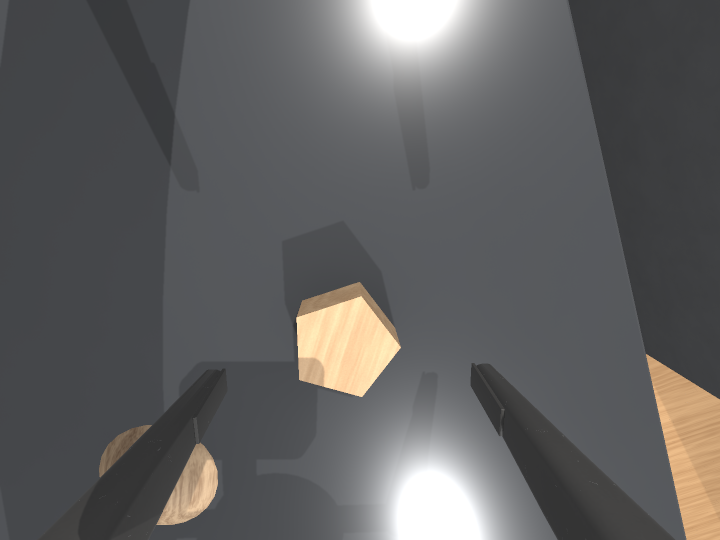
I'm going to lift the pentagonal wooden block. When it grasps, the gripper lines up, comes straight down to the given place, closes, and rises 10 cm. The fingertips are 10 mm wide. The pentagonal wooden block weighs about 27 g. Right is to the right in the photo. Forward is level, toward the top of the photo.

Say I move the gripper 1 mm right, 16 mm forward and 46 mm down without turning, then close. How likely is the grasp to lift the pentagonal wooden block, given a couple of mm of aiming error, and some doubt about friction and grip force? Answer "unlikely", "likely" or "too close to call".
likely

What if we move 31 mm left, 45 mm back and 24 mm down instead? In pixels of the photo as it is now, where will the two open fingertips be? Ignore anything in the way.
[181, 442] and [386, 437]
